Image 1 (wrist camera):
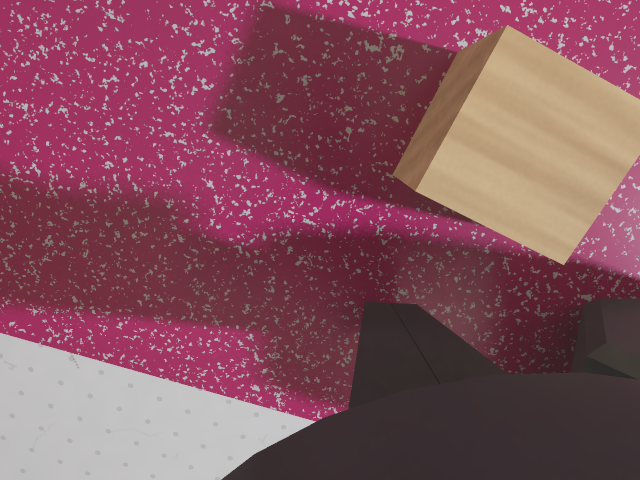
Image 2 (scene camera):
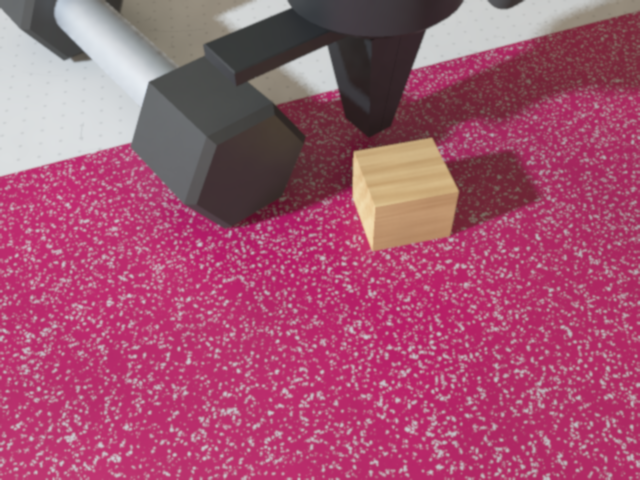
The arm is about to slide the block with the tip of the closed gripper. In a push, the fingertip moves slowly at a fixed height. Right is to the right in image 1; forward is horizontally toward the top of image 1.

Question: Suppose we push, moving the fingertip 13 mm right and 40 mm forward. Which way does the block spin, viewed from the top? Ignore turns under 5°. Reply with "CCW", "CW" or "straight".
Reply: CW
